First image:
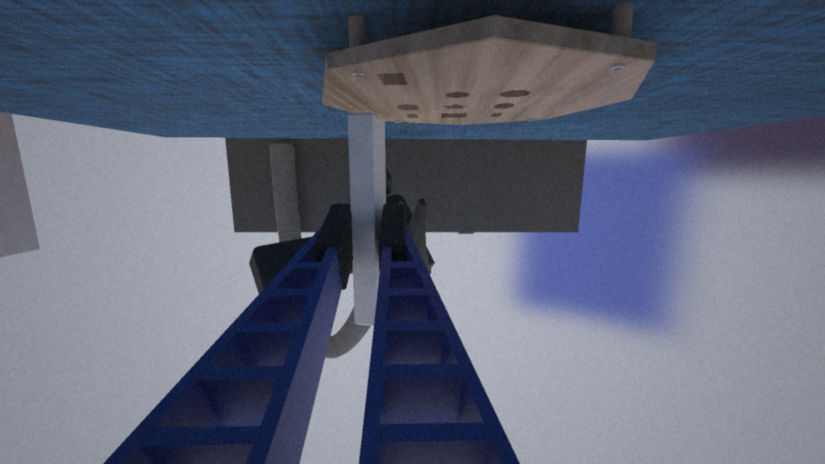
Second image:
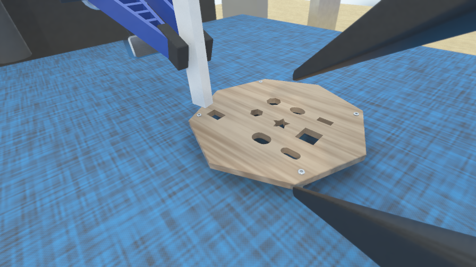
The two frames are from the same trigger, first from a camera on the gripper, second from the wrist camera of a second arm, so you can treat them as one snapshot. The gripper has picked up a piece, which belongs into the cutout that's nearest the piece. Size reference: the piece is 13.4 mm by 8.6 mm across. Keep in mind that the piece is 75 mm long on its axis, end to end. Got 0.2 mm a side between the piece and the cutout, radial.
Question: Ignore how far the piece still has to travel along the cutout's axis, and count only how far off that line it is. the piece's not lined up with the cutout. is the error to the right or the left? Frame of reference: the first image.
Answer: to the left
